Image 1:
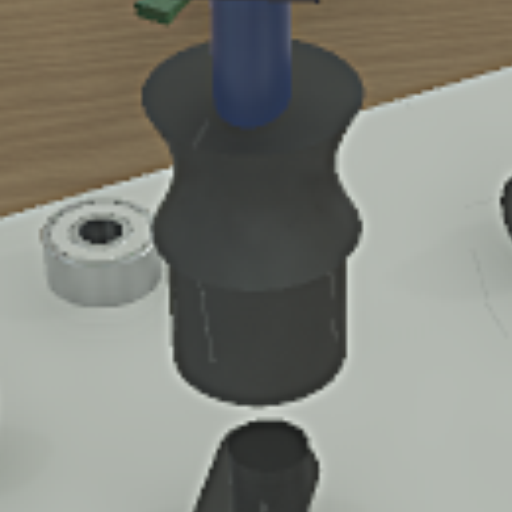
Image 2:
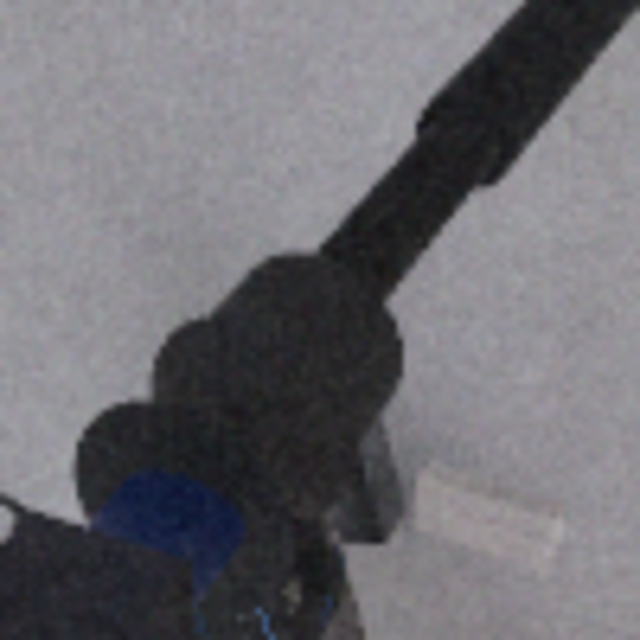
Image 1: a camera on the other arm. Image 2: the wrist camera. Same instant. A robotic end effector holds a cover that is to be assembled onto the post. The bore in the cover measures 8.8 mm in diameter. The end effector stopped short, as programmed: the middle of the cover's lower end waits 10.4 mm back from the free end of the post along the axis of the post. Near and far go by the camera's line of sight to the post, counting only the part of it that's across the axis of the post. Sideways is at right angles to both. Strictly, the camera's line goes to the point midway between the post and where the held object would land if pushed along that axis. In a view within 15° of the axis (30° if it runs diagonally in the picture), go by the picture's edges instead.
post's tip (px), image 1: [268, 445]
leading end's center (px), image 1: [259, 353]
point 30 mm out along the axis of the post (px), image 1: [262, 203]
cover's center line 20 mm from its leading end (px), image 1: [255, 186]
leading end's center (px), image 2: [318, 337]
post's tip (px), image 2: [339, 290]
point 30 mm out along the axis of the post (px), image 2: [211, 448]
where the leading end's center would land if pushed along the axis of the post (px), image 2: [359, 287]
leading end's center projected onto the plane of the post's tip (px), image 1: [261, 431]
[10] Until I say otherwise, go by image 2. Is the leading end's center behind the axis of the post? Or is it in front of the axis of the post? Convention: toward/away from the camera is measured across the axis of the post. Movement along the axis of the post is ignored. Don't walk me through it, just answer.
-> in front
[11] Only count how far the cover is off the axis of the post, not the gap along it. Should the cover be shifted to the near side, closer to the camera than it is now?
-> No
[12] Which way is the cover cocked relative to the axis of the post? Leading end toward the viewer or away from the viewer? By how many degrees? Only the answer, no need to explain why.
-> 0°
